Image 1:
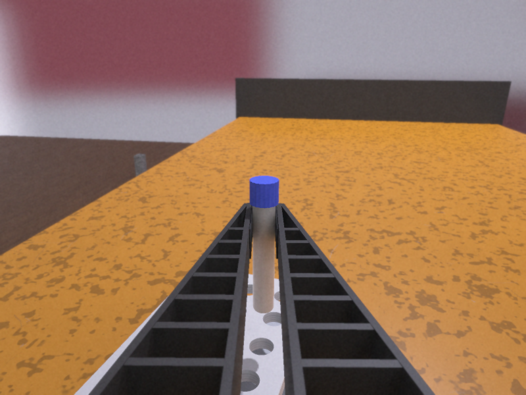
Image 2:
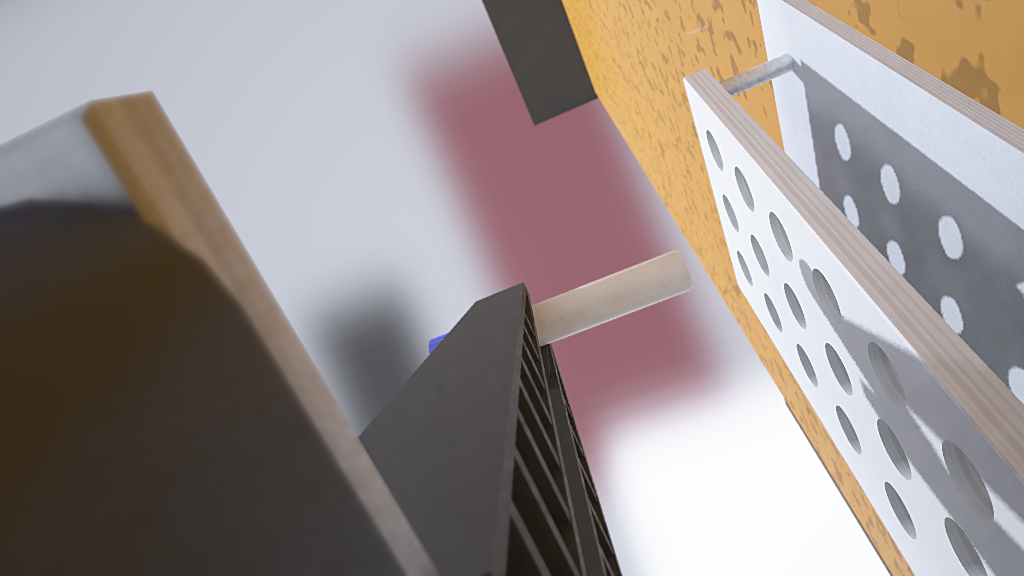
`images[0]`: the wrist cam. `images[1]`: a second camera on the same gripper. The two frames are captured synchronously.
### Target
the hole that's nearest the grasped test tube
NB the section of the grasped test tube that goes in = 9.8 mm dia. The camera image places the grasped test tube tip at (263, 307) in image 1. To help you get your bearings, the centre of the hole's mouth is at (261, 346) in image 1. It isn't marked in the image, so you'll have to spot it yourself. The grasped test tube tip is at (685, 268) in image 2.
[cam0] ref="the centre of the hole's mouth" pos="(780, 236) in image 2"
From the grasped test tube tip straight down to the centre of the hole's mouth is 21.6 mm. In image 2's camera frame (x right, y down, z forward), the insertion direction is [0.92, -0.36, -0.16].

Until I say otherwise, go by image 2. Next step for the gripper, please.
Shift the grasped test tube 0.9 mm down in the image. Then guide it straight in.
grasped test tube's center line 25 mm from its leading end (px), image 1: (263, 259)
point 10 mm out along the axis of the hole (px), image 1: (261, 329)
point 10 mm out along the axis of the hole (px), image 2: (737, 253)
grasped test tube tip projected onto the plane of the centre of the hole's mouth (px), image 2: (778, 233)
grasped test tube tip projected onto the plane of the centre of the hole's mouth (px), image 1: (263, 345)
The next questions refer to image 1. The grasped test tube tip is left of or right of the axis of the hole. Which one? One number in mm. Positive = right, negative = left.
0.8
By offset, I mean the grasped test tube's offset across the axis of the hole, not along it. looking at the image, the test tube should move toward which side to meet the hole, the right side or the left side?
the left side
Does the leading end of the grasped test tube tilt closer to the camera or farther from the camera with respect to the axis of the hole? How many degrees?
0°
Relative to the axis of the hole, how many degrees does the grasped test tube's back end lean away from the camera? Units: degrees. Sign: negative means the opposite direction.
0
